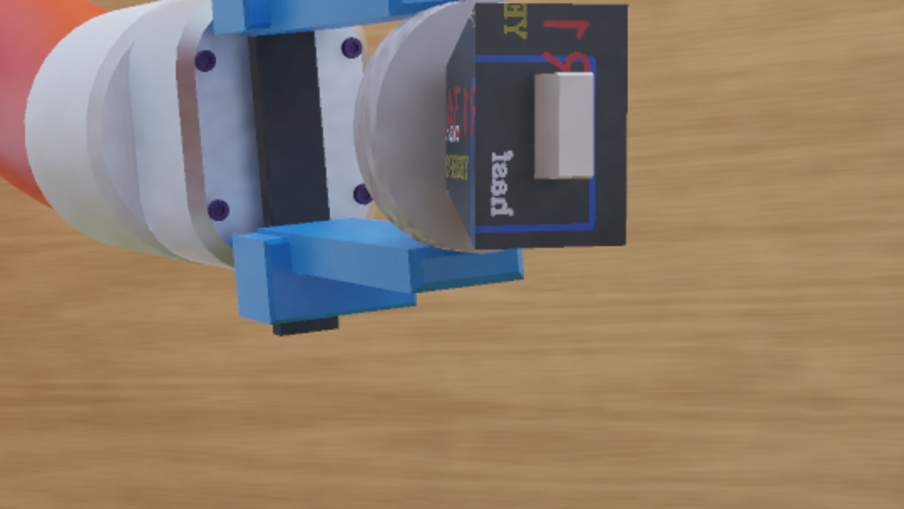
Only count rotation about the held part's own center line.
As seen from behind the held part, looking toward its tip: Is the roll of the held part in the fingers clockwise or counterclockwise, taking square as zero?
counterclockwise
